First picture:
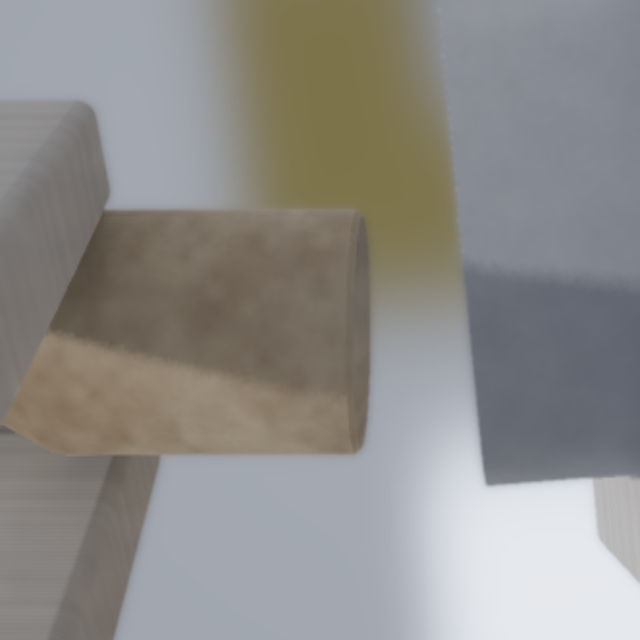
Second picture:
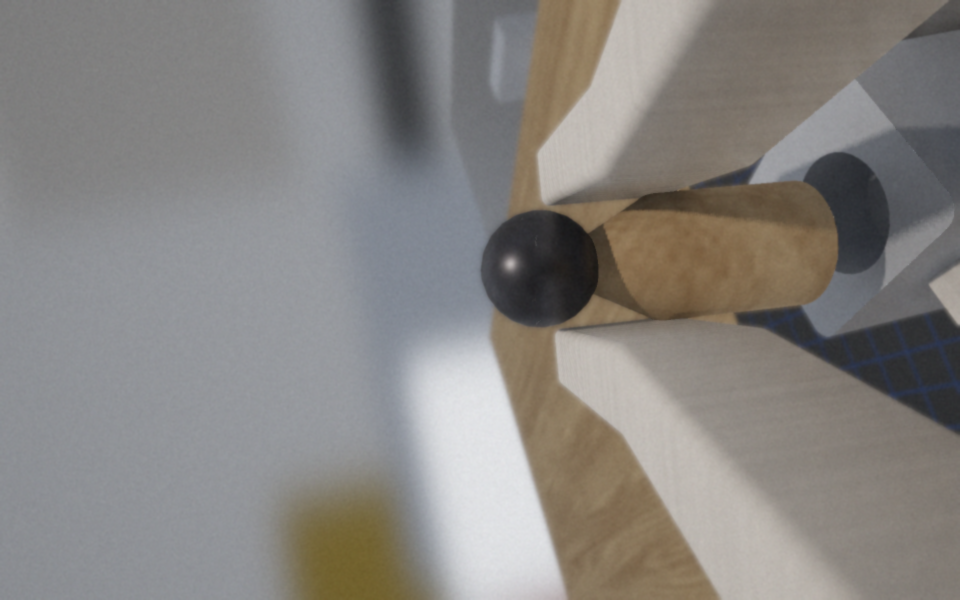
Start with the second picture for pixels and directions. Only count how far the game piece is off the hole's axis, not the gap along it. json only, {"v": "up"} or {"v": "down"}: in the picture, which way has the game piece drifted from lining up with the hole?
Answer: {"v": "down"}
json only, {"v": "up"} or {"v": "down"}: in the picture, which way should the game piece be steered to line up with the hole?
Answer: {"v": "up"}
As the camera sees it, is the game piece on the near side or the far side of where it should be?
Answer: the near side
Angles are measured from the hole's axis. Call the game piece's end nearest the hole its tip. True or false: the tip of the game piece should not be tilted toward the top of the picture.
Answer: False
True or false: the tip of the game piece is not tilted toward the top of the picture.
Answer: True
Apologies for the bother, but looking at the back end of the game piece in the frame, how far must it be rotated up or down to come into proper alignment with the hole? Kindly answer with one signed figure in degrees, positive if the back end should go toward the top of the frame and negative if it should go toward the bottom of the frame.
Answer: -7°
